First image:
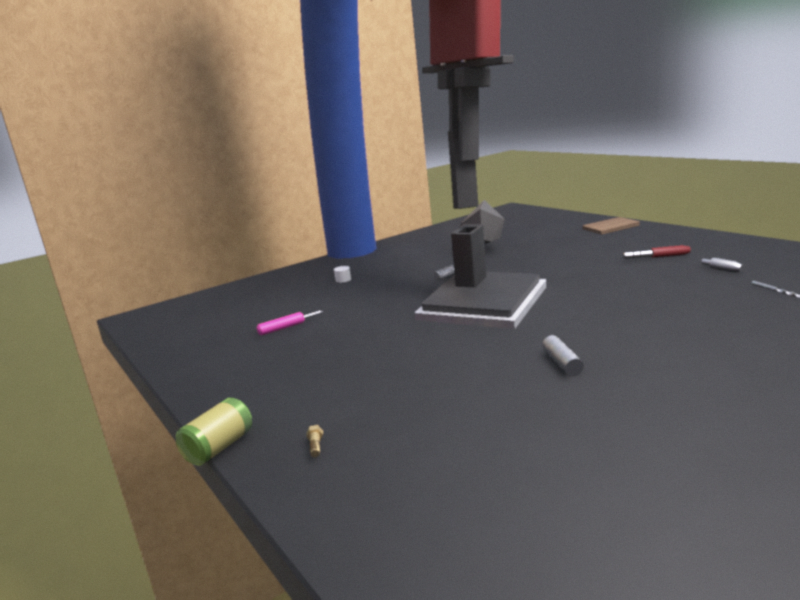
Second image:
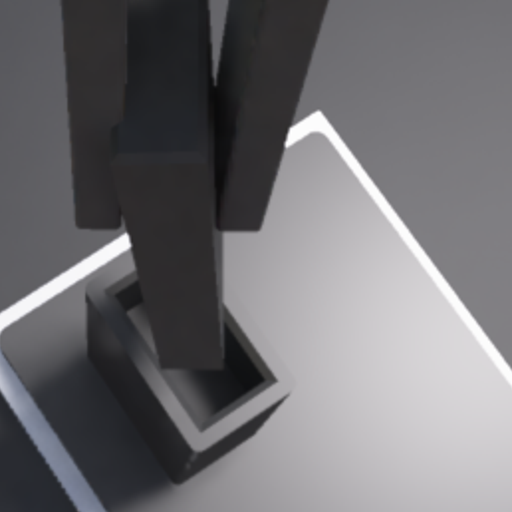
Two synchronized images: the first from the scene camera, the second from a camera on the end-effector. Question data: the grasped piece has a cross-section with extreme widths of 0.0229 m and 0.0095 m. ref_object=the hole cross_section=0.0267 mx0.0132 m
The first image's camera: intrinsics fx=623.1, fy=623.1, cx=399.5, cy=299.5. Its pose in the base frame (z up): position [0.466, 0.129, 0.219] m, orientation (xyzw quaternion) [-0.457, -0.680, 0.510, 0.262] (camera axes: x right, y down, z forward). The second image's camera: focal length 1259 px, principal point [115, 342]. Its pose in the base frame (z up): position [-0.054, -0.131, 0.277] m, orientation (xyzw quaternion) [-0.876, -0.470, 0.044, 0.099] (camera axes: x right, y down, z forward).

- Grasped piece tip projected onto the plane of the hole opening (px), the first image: [467, 228]
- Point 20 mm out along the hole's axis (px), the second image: [199, 307]

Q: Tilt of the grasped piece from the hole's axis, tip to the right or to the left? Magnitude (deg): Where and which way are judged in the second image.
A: 7° right
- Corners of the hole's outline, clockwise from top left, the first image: [455, 232], [465, 225], [478, 225], [468, 232]

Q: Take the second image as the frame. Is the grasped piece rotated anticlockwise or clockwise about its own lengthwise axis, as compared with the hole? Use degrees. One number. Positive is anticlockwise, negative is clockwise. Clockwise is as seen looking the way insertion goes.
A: -35
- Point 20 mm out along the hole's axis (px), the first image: [465, 208]
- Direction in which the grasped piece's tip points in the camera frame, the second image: [0.10, 0.30, 0.95]
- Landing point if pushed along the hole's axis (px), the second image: [183, 328]
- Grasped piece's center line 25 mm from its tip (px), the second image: [184, 237]
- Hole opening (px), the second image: [190, 335]
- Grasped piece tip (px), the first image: [465, 207]
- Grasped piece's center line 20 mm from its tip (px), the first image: [464, 186]
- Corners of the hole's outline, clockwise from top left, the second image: [114, 292], [178, 251], [267, 379], [202, 422]

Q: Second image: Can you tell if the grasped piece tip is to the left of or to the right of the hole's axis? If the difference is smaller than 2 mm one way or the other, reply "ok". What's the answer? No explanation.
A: ok

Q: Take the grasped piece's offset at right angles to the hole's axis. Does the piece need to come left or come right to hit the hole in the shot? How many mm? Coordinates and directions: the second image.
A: Right, 1.1 mm
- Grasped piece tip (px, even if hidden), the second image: [192, 299]
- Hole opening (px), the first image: [467, 229]
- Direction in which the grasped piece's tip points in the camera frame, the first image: [0.09, 0.98, 0.20]
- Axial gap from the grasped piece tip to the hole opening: 20.3 mm

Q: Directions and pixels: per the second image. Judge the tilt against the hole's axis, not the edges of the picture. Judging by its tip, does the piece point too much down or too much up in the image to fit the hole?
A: down

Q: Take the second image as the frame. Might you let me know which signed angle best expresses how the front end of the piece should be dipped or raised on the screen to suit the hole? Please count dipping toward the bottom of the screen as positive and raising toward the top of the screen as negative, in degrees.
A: -5°
